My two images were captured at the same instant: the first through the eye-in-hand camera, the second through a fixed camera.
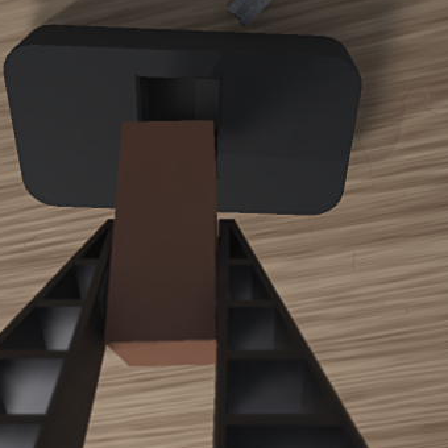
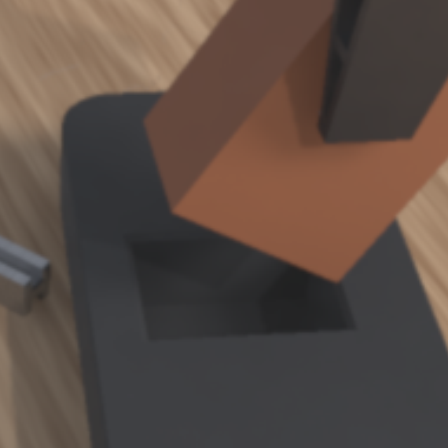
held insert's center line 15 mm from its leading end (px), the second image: (301, 126)
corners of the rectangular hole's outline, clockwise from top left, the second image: (130, 237), (317, 228), (349, 325), (148, 335)
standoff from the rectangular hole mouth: 16.0 mm
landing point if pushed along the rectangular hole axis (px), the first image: (179, 125)
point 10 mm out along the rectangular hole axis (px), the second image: (242, 230)
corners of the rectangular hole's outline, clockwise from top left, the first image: (138, 77), (219, 80), (216, 175), (143, 172)
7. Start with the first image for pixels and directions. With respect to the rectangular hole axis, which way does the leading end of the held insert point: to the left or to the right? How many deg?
left, 8 degrees
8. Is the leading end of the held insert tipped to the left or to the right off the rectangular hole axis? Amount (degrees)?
left, 8 degrees
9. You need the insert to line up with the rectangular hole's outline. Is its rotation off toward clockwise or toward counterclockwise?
It's off toward counterclockwise.
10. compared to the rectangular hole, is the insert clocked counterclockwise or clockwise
counterclockwise
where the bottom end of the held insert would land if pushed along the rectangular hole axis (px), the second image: (229, 280)
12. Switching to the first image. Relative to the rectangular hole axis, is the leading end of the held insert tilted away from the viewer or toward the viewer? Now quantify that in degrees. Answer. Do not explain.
toward, 31 degrees
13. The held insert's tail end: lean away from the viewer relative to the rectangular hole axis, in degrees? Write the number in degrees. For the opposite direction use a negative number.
+31
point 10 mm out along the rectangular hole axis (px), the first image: (176, 145)
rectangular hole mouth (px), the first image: (179, 129)
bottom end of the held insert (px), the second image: (239, 200)
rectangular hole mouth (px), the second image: (236, 279)
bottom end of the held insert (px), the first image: (173, 152)
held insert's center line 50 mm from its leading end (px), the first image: (168, 351)
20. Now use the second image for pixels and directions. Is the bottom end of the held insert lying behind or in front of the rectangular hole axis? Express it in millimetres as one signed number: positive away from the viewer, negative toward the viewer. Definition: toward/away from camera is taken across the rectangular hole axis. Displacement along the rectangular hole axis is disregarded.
-0.4
